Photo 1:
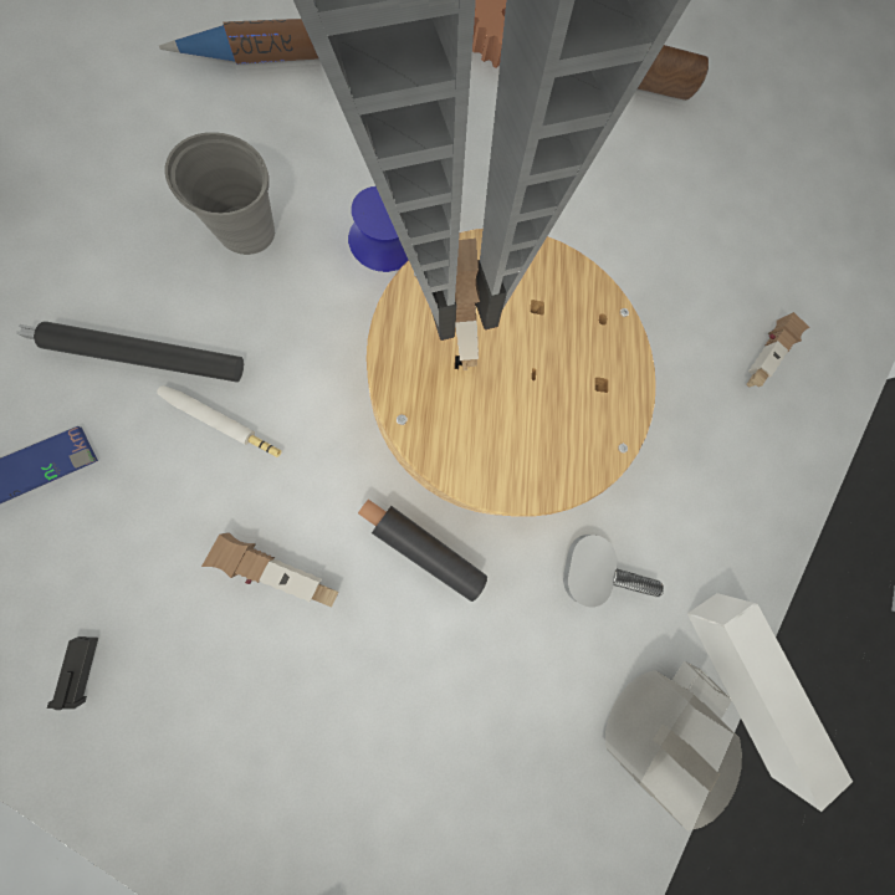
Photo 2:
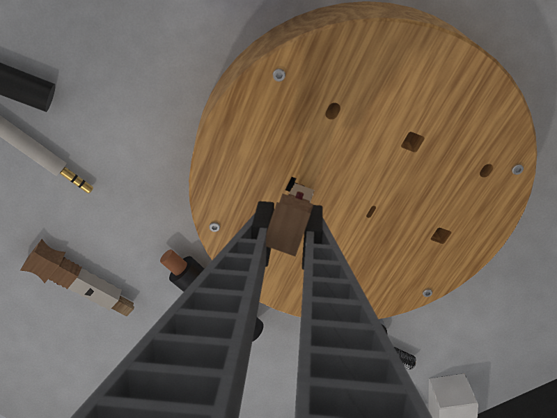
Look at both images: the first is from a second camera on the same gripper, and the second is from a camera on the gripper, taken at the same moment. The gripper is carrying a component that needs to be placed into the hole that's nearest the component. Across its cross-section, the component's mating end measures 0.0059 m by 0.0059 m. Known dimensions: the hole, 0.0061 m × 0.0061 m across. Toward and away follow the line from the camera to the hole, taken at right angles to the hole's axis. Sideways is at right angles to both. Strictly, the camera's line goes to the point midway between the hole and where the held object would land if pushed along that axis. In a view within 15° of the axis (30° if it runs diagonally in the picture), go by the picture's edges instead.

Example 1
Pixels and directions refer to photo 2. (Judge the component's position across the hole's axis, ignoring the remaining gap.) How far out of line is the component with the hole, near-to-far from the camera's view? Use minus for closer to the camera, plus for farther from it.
+2.3 mm

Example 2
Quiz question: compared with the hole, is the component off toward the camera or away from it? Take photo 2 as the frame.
Away from it

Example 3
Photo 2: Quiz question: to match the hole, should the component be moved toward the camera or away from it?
Toward it

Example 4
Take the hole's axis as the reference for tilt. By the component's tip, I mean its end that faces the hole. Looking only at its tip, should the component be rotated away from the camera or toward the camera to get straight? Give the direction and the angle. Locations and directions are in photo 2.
Toward the camera, 21°

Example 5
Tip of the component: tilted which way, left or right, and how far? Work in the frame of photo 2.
7° to the right

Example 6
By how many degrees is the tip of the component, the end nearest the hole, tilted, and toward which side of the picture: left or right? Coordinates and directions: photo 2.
7° to the right

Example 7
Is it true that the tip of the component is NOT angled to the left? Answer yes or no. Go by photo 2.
yes

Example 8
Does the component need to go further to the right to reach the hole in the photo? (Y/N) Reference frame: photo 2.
N

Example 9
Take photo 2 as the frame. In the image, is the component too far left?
No

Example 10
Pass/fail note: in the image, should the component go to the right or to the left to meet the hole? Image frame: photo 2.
To the left
